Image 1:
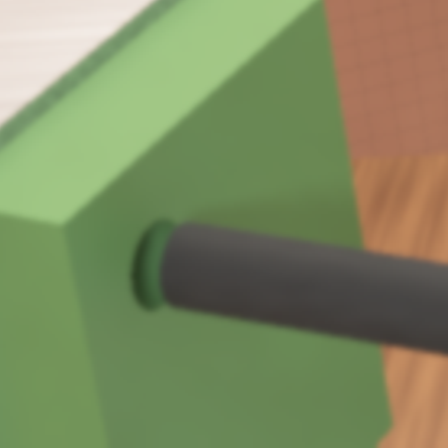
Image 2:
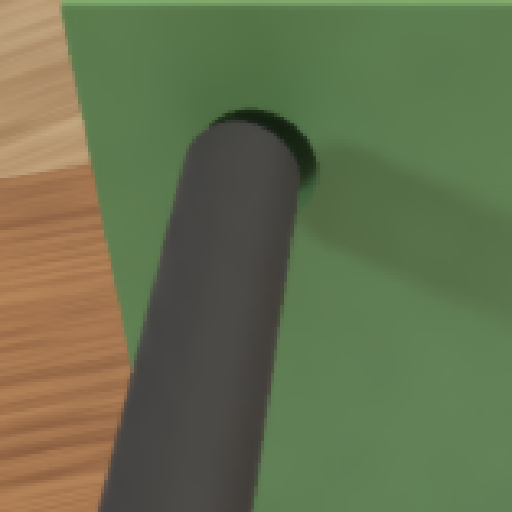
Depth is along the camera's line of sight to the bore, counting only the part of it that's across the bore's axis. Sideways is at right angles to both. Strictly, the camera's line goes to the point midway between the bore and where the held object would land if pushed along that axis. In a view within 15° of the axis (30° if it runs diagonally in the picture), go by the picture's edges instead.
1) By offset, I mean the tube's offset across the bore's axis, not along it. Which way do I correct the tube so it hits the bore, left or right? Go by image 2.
right
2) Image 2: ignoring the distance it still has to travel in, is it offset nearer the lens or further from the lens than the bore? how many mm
nearer the lens, 0.8 mm
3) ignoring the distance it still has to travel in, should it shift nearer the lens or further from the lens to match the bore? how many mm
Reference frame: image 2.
further from the lens, 0.8 mm
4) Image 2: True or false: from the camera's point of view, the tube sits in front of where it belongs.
True
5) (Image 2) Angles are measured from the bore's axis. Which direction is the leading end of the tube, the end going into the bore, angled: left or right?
left
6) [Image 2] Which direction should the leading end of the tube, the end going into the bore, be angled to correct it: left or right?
right
